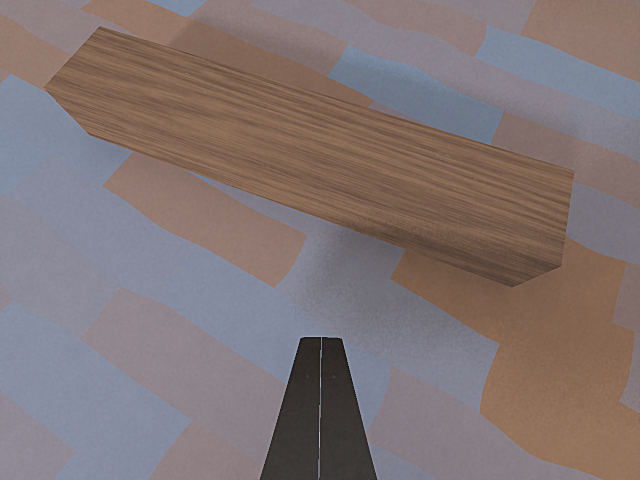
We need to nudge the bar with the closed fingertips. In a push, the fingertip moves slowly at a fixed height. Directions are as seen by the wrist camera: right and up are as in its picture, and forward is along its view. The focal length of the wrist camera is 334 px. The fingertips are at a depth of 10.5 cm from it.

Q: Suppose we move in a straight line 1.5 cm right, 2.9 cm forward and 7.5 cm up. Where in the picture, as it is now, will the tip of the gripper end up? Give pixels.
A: (358, 134)

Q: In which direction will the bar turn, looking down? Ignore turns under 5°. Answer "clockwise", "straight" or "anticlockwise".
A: anticlockwise
